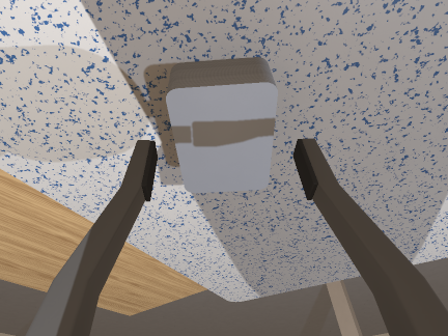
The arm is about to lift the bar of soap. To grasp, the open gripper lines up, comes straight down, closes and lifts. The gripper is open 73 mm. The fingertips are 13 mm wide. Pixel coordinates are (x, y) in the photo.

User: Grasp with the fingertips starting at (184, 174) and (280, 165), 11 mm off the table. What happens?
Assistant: It's held firmly, and lifts cleanly.
